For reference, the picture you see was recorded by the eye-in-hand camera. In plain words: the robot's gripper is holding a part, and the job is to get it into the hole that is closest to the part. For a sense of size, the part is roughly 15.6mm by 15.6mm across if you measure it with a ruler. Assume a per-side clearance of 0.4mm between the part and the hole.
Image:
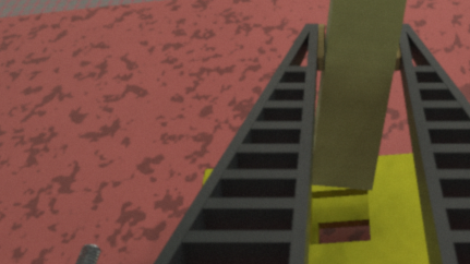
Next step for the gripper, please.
Tilt the part's tail end 15° left and 12° closer to the camera, pivoting on its tip. Shift the part 2.4 mm left and 1.5 mm closer to the camera. Then push it straight in.
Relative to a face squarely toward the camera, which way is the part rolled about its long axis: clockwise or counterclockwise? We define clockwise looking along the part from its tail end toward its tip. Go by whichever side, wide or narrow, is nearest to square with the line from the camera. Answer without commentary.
counterclockwise
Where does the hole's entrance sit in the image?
[339, 215]
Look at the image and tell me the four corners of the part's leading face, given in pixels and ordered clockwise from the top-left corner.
[313, 148], [366, 153], [369, 190], [312, 185]
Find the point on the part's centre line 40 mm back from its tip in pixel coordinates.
[361, 32]
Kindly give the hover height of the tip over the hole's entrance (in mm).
17.9 mm
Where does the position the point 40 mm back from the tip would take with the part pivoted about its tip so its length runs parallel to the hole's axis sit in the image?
[320, 55]
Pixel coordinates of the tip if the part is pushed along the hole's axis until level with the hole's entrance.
[347, 208]
